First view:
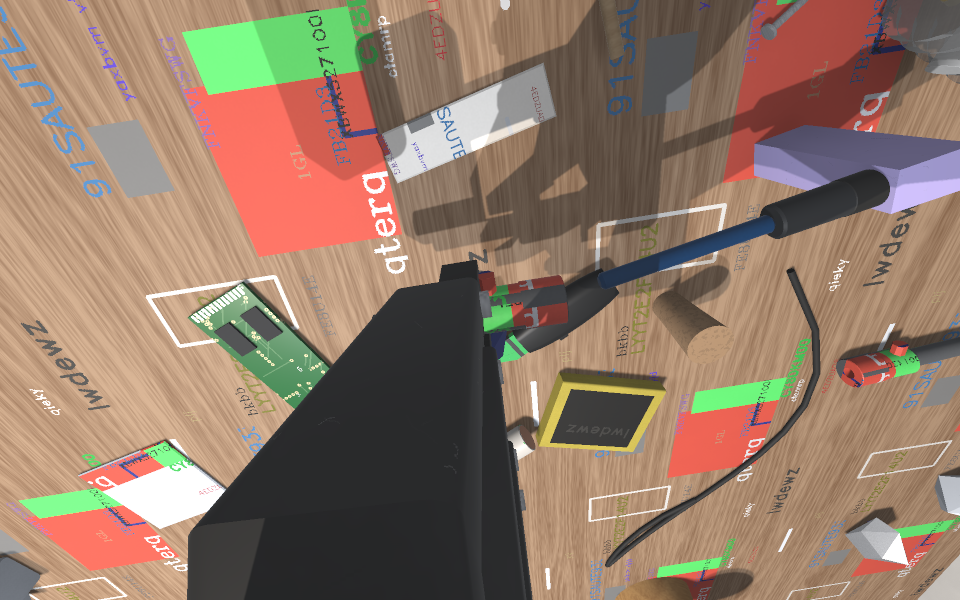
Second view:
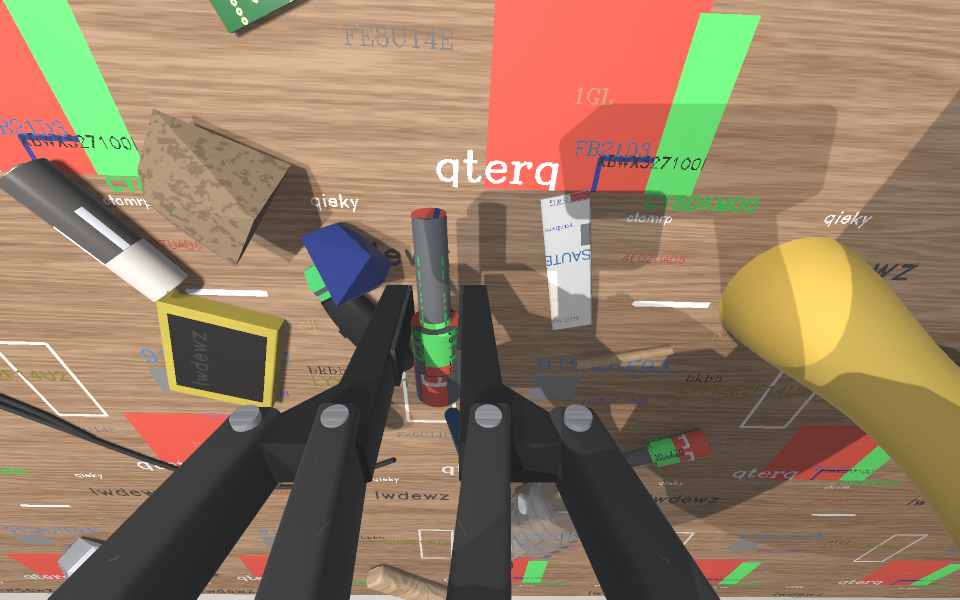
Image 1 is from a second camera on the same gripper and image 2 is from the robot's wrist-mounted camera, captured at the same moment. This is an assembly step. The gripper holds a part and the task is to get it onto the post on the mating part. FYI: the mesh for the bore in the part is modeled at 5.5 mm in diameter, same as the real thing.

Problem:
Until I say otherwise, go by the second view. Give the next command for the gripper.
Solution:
Swing the part's rear end 11 deg to the left, pivoting on its leading end. Shift the part 1.2 mm to the right. Then guide it straight on.

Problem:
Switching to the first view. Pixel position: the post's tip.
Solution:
(599, 282)

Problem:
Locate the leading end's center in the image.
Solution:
(563, 299)

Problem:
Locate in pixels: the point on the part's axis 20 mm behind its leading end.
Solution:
(496, 309)

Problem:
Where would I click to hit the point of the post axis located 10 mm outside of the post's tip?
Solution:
(566, 294)

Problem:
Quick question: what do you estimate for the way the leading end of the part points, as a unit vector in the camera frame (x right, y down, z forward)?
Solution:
[0.99, -0.15, -0.08]

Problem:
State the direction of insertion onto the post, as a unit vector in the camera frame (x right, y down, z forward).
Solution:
[0.94, -0.33, -0.10]

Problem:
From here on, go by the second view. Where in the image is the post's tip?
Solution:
(451, 411)

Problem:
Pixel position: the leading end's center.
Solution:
(440, 390)

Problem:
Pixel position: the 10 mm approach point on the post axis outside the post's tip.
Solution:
(444, 392)

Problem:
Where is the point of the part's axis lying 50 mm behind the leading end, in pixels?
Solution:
(430, 242)

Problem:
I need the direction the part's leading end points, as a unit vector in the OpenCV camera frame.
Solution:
[0.00, 0.84, 0.54]

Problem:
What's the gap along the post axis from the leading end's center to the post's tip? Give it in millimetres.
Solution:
11.2 mm

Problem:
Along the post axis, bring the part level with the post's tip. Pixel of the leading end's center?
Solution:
(447, 412)

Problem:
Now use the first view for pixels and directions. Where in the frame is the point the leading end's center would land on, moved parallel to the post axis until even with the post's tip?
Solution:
(600, 286)
